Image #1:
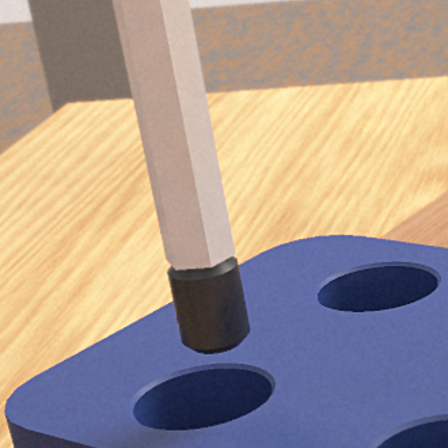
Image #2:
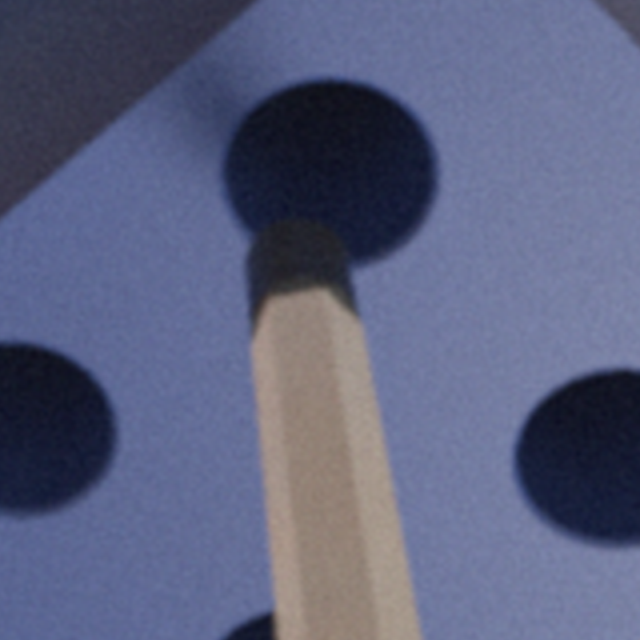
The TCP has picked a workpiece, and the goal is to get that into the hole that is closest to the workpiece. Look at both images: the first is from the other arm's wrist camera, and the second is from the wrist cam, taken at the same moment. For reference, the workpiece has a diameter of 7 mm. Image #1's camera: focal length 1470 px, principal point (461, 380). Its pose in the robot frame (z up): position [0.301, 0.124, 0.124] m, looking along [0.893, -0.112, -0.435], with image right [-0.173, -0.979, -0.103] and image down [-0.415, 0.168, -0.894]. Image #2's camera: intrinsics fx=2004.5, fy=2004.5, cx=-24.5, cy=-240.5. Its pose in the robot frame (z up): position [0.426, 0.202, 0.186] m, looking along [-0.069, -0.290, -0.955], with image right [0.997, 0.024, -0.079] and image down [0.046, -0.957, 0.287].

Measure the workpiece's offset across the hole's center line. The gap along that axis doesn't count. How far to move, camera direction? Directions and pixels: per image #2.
2 mm toward the camera.
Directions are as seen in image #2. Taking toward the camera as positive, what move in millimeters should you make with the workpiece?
2 mm
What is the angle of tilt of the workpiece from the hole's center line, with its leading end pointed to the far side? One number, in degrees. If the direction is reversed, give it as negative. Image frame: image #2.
0
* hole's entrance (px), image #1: (202, 395)
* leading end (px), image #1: (217, 343)
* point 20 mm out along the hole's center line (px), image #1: (165, 214)
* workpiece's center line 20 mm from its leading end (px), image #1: (180, 153)
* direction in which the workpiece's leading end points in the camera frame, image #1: [0.10, 0.89, 0.44]
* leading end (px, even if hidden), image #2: (295, 257)
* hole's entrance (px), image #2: (329, 176)
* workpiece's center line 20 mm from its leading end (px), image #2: (321, 439)
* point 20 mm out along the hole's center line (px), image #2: (358, 337)
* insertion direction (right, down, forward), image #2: [0.08, -0.29, 0.95]
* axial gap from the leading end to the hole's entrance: 0.7 cm
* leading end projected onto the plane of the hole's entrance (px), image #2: (288, 208)
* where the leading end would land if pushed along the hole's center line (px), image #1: (228, 401)
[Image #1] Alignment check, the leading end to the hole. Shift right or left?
left
